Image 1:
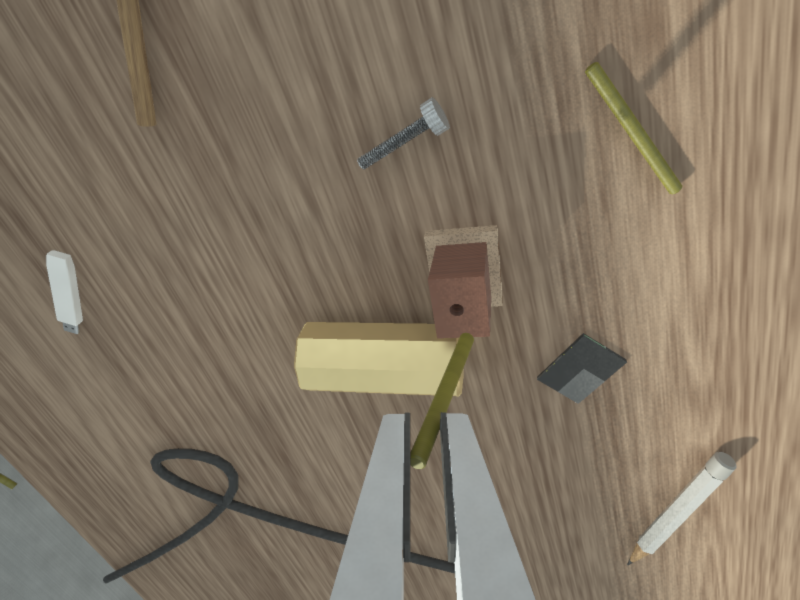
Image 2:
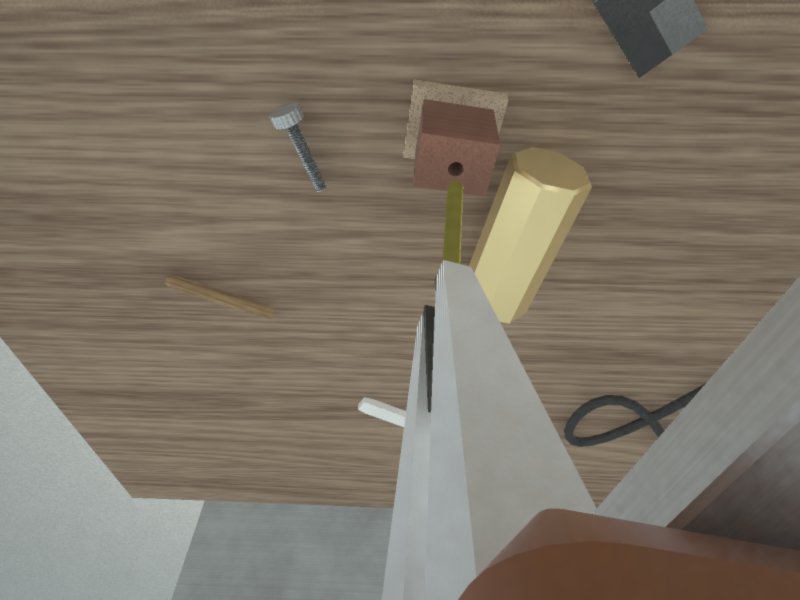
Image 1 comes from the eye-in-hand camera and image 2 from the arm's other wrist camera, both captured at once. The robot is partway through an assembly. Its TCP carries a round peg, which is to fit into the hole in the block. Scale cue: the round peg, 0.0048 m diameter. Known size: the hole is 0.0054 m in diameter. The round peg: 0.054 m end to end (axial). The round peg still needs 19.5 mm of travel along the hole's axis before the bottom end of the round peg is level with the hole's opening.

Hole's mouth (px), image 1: (456,310)
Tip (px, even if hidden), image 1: (467,337)
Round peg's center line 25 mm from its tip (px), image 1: (447,386)
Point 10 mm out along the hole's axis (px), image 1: (454,325)
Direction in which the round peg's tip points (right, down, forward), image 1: [0.33, -0.51, 0.79]
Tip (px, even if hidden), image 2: (455,186)
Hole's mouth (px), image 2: (455,169)
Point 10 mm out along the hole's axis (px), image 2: (456,184)
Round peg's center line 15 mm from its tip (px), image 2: (453,220)
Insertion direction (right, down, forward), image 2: [0.04, -0.69, 0.72]
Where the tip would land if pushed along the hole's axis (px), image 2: (453,154)
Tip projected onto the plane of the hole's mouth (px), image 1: (470,305)

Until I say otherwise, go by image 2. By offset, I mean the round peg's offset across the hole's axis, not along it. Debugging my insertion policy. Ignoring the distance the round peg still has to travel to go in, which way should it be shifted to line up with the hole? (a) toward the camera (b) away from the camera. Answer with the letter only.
b

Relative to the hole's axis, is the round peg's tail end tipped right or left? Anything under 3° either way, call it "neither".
Left

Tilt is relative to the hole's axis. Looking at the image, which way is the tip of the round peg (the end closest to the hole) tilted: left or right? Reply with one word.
right

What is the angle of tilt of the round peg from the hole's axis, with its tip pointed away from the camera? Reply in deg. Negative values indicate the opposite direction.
-9

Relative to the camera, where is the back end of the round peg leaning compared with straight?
Away from the camera

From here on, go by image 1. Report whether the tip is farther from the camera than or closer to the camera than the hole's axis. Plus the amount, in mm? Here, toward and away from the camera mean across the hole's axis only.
2.6 mm closer

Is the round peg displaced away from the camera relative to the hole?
No
